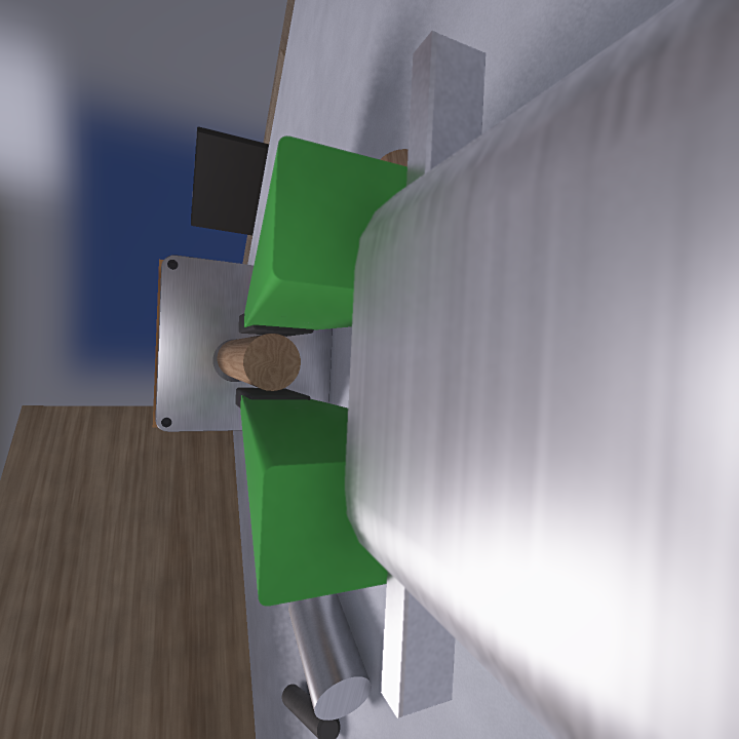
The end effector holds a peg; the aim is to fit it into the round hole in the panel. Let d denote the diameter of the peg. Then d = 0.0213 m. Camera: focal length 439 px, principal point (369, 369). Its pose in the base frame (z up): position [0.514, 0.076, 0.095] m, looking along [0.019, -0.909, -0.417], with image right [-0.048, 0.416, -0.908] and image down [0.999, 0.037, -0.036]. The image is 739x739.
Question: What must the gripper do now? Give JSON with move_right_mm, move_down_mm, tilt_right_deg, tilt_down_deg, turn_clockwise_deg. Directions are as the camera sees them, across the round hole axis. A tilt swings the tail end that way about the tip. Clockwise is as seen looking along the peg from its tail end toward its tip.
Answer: {"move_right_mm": -0.2, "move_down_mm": 1.2, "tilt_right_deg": 0, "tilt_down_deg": 0, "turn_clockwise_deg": 0}
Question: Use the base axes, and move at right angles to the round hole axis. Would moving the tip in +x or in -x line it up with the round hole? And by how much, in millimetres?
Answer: +x, 1 mm
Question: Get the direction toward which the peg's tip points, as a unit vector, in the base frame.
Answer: [0.00, -1.00, 0.00]
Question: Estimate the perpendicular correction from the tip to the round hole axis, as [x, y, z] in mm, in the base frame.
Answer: [1.2, 0.0, 0.2]
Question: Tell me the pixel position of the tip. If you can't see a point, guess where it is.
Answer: (236, 358)
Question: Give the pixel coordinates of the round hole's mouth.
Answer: (235, 360)
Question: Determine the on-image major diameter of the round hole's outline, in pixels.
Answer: 45 px
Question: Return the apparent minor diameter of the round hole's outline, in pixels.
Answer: 43 px
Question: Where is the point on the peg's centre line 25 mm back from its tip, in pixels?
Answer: (243, 359)
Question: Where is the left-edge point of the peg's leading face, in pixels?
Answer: (217, 358)
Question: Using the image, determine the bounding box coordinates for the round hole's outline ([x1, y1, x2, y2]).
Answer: [213, 339, 257, 381]
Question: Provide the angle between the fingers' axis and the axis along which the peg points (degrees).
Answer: 0°
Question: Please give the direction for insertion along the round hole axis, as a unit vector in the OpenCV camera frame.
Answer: [-0.42, -0.04, 0.91]
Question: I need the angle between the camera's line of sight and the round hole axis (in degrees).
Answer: 8°
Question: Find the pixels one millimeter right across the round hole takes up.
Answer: 1.8
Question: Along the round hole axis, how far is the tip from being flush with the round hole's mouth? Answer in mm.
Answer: Unclear when looking along the axis: probably 0 to 9 mm. A side view would settle it.
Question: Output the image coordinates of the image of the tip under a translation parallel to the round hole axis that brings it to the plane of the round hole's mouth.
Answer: (236, 358)
